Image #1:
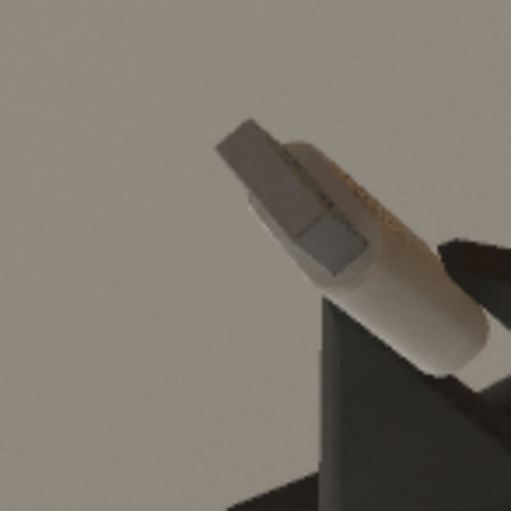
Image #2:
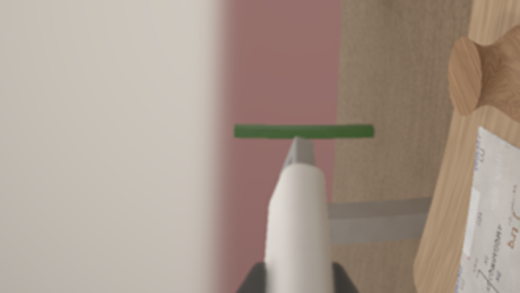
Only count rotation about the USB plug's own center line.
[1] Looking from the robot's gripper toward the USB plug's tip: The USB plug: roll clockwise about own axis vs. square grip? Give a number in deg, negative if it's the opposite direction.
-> 18.3
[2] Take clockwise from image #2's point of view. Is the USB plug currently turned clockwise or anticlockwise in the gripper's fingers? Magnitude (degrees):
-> 18.3° clockwise
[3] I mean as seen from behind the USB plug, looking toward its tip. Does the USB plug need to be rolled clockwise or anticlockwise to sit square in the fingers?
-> Anticlockwise
